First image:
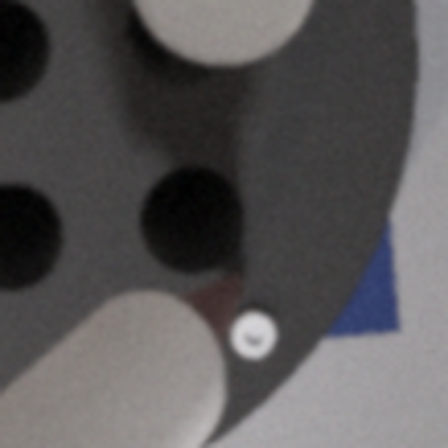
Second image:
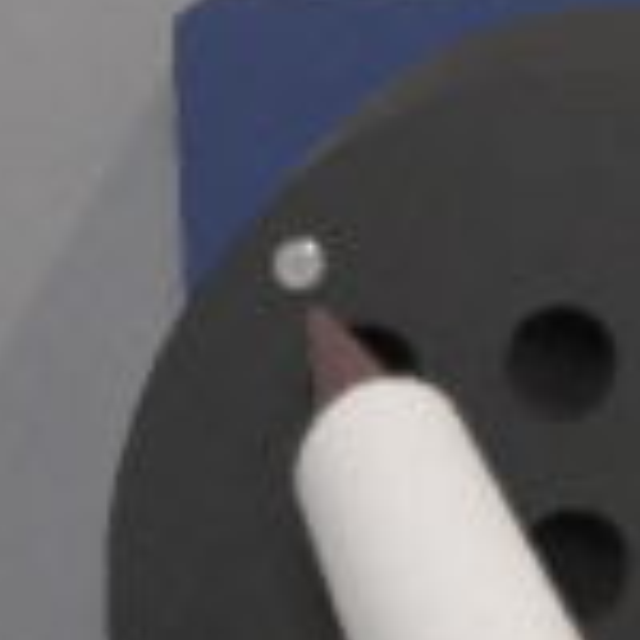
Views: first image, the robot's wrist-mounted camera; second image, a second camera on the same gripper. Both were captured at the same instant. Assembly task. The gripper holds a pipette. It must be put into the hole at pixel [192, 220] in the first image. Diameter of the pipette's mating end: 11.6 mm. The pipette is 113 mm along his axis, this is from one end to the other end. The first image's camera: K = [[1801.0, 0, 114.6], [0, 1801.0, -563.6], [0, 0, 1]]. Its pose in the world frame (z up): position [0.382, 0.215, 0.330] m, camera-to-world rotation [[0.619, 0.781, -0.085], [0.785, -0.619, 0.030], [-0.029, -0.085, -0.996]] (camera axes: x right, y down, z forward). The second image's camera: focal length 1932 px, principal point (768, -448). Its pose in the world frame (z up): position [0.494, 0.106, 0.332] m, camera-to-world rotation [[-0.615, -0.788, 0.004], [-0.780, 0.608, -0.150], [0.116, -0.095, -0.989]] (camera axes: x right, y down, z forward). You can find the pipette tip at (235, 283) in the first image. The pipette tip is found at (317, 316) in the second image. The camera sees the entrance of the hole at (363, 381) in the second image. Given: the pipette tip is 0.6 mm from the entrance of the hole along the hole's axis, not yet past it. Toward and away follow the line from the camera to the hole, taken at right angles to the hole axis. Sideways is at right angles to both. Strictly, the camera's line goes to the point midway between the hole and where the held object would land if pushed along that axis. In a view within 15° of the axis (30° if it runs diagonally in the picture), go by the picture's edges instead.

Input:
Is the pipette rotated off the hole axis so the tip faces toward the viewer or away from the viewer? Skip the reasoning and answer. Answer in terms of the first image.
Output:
away
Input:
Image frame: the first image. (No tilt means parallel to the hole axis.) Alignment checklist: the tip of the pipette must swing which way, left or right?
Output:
left
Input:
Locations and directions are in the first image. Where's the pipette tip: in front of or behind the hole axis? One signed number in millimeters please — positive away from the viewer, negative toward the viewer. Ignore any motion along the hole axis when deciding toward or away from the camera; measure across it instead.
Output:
8.8
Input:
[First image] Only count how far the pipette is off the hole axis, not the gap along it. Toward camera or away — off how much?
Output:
8.8 mm away from the camera.
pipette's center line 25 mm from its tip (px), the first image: (182, 339)
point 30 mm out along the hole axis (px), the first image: (215, 313)
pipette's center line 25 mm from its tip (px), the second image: (357, 406)
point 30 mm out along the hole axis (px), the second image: (314, 480)
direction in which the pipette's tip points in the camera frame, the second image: [-0.38, -0.02, 0.92]
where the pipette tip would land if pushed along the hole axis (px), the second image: (318, 314)
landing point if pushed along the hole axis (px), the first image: (235, 282)
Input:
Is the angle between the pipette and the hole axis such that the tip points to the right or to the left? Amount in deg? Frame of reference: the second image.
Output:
left, 20°
